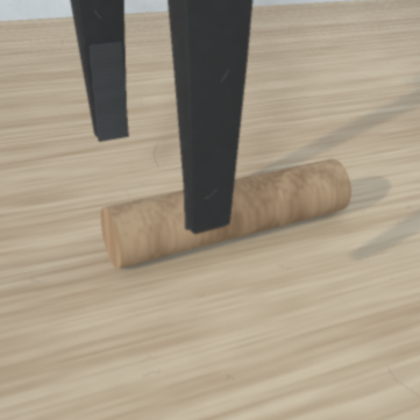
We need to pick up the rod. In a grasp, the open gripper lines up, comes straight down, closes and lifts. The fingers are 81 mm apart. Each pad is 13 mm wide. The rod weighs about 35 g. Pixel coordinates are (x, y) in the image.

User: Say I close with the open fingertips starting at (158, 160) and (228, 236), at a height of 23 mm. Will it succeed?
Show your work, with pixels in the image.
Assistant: Way in: clear.
The fingers overlap it by 3 mm from their tips.
They meet a corner or a slope.
That's too steep for friction to hold.
Answer: No.
